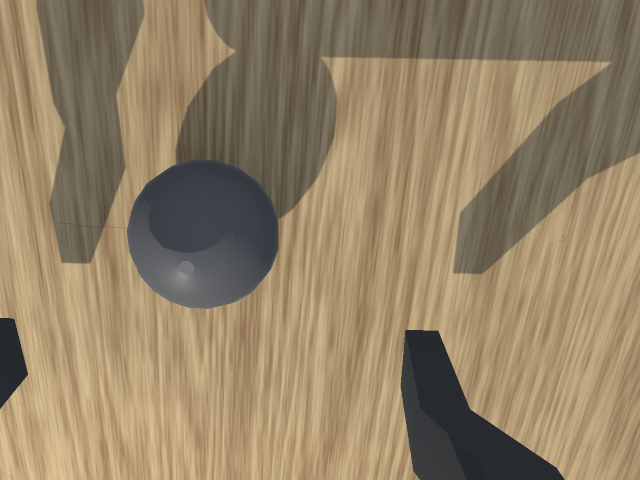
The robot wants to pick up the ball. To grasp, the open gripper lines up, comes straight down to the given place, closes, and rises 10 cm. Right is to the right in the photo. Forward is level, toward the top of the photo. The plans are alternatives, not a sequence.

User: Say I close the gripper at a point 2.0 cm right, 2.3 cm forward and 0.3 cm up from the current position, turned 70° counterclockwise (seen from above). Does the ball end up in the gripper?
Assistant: No.

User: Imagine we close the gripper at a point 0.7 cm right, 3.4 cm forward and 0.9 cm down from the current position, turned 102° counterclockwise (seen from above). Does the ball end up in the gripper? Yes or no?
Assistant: Yes

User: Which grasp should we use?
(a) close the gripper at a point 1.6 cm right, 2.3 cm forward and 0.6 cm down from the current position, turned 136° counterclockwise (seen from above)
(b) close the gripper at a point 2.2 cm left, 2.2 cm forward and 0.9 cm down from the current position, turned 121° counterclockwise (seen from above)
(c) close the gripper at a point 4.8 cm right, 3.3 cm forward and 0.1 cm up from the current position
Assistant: (a)
